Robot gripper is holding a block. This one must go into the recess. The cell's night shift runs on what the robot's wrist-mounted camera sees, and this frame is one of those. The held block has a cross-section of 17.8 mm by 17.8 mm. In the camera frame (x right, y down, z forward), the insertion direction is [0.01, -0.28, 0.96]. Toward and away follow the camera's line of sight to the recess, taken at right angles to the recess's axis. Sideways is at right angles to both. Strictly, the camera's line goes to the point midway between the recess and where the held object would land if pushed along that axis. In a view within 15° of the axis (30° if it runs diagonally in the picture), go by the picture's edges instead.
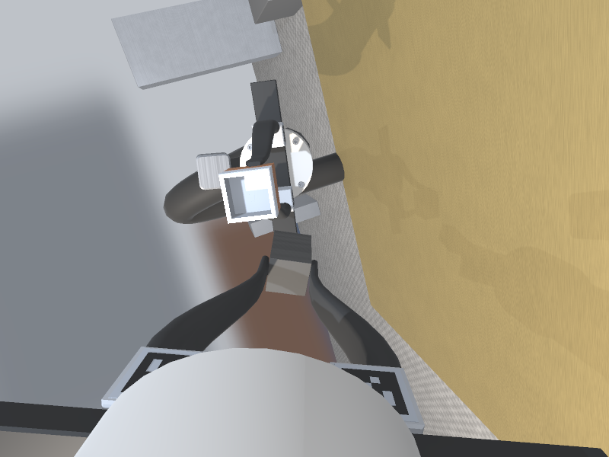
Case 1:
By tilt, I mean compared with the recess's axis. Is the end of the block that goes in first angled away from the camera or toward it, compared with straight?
toward

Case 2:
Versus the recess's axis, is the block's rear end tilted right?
yes

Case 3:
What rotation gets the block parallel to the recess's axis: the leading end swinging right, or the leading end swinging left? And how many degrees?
right, 5 degrees

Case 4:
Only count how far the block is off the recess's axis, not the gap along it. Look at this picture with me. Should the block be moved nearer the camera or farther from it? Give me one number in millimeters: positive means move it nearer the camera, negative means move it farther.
+15 mm

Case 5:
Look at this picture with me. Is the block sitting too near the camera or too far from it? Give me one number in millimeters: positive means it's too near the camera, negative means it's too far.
-15 mm
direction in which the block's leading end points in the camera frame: [0.00, -0.48, 0.88]
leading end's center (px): (290, 248)
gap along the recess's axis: 2 mm
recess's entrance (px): (248, 196)

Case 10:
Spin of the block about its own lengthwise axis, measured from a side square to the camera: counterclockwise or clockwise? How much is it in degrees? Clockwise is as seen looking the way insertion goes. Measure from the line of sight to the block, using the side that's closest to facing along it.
clockwise, 4 degrees

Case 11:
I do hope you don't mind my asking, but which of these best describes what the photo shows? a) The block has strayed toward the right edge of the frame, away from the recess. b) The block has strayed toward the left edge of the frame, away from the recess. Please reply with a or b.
a

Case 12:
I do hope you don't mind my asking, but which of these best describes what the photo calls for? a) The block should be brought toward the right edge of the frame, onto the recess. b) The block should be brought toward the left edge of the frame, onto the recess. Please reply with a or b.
b
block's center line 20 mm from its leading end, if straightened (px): (288, 263)
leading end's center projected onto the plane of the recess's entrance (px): (290, 246)

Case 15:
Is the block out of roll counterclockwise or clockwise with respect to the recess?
clockwise
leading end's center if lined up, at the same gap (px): (247, 197)
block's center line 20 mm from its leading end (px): (288, 272)
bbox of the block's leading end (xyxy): [270, 229, 311, 265]
